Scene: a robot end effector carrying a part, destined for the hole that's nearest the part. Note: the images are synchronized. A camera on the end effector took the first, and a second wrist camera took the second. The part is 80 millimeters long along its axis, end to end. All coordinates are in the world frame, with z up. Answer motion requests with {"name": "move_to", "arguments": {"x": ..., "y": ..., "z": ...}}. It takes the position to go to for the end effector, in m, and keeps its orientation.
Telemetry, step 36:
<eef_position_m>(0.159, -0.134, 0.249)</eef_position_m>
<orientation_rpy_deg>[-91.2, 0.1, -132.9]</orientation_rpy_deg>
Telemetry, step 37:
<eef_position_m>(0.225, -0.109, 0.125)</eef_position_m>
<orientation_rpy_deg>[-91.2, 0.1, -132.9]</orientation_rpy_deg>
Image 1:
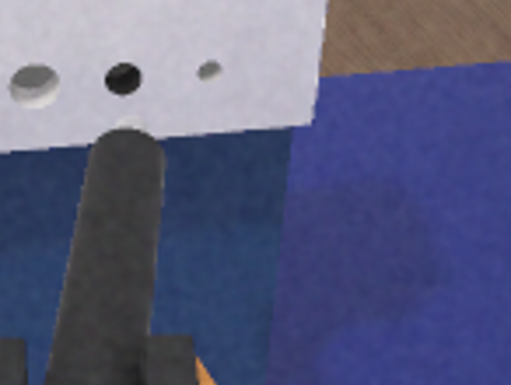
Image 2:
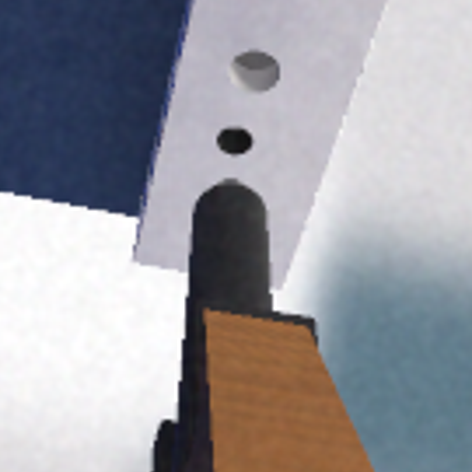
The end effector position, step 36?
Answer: (0.159, -0.134, 0.249)
